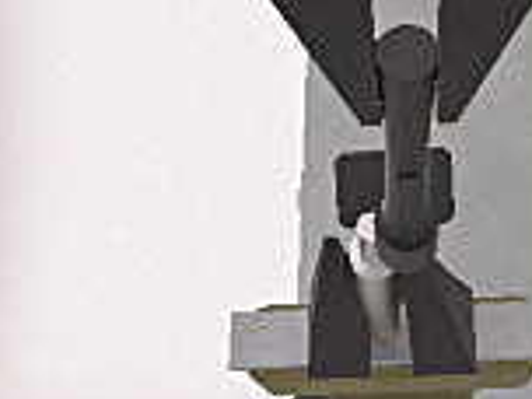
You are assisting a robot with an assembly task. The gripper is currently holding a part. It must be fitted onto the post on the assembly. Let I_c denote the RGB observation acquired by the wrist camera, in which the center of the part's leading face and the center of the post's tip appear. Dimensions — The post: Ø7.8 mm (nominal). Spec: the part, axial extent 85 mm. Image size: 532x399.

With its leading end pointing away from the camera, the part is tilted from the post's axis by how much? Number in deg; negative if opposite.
-4

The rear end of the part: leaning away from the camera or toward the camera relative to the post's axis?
Away

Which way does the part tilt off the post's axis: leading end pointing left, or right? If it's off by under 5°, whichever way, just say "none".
none

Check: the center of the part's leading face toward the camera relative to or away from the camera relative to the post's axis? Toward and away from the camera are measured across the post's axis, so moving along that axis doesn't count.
Toward

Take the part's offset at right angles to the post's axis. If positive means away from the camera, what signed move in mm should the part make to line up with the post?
+7.3 mm
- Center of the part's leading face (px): (406, 244)
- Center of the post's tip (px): (372, 226)
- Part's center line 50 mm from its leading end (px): (406, 149)
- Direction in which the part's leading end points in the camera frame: [-0.02, 0.46, 0.89]
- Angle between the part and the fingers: 4°
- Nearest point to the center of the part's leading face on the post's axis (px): (371, 217)
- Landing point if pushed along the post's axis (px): (406, 253)
